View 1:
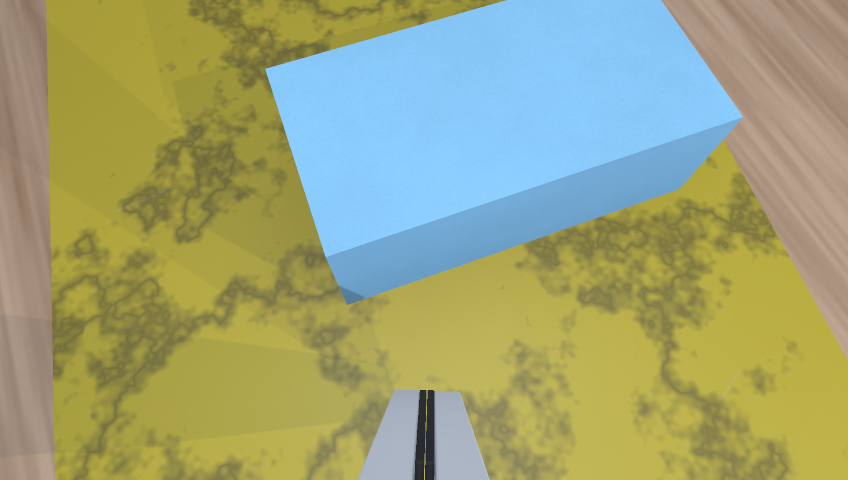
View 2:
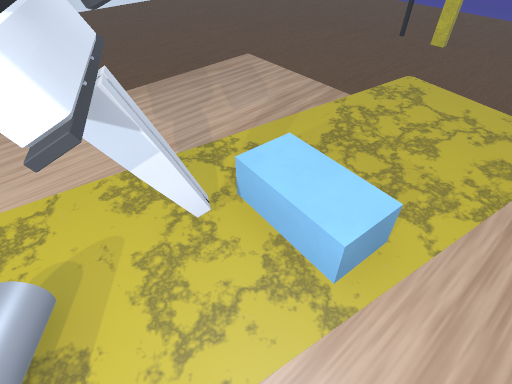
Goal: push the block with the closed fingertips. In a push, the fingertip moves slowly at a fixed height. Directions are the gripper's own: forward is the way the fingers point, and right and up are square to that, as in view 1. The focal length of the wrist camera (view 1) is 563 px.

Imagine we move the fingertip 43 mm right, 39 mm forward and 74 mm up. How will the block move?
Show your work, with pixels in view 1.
The push goes from (426, 412) to (573, 137).
In view 1, it goes mostly up.
The center of mass is at (491, 134). Projected to the push's height, it's at (489, 143).
The push's line passes right of the center of mass.
Pushing up, right of the center of mass, turns it counterclockwise.
Answer: It slides, and turns counterclockwise by about 20° (seen from above).

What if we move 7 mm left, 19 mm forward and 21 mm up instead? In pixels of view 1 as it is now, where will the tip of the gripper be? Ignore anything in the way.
(404, 313)

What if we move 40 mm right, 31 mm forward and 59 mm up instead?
(566, 185)

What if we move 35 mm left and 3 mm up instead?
(291, 394)
